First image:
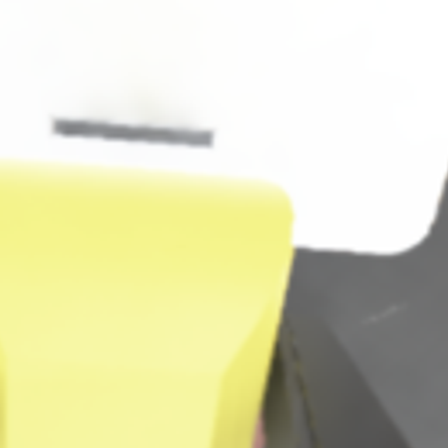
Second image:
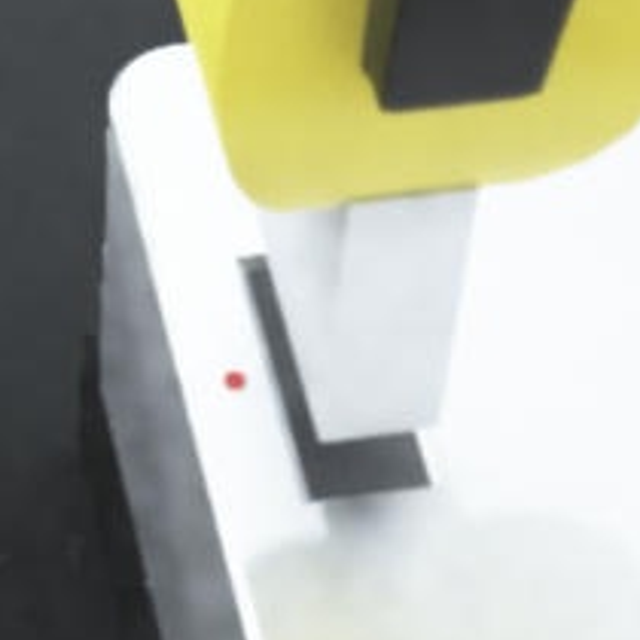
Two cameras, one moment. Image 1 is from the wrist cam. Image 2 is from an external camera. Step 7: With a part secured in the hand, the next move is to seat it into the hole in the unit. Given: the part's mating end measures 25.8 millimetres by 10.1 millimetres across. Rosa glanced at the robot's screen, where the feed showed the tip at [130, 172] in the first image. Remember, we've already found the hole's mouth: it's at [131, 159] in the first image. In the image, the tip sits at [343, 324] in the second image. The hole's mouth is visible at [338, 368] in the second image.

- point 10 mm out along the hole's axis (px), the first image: [129, 183]
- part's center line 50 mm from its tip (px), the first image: [116, 338]
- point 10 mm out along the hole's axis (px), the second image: [348, 288]
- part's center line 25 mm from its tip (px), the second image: [371, 108]
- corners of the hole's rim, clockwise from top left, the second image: [246, 263], [364, 248], [434, 478], [311, 494]
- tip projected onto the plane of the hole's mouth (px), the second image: [338, 368]
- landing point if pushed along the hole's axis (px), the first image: [131, 159]
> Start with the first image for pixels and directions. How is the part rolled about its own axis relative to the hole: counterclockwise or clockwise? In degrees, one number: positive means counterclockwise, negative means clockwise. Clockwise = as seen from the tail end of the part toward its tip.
0
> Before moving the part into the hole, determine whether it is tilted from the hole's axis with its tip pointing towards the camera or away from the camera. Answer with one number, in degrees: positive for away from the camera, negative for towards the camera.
0
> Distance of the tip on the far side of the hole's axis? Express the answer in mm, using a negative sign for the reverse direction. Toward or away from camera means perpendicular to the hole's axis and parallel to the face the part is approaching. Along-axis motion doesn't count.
0.0
